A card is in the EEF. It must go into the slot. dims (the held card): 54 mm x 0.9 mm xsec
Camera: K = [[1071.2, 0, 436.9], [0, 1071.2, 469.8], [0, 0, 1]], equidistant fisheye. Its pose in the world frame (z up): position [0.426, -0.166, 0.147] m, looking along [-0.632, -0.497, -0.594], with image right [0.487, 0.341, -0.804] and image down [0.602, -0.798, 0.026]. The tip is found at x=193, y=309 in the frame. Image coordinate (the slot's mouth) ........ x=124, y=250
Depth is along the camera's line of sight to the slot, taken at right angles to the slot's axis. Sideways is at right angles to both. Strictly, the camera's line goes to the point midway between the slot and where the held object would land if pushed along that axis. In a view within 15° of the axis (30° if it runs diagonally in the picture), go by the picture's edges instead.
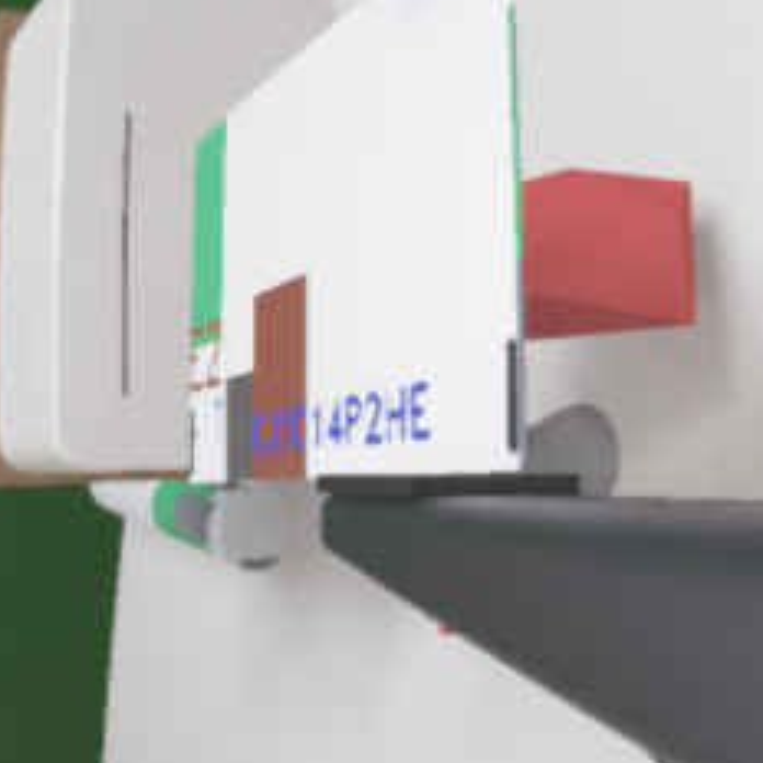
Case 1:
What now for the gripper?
Swing the card's back end 3 degrees toward the bottom of the picture and 4 degrees away from the viewer, pivoting on its tip. Move the card 14.0 mm toward the top of the picture and 7.6 mm away from the viewer. Then push it straight in.
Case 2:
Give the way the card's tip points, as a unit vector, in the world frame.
[-0.78, -0.62, -0.09]
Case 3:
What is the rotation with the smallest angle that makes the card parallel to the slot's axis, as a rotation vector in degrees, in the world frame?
[-3, 4, -1]
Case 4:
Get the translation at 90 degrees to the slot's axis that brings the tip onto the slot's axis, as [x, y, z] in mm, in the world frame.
[-9.6, 12.7, -0.9]
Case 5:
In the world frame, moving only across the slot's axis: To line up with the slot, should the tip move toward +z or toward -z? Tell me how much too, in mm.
0.9 mm -z
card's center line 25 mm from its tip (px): x=252, y=280
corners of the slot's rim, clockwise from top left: x=125, y=117, x=131, y=118, x=127, y=389, x=121, y=389
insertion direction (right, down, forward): [-0.59, 0.00, 0.80]
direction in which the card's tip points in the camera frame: [-0.52, 0.02, 0.85]
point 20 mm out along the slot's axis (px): x=164, y=228
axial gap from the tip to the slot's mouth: 34.7 mm
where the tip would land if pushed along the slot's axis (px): x=119, y=334
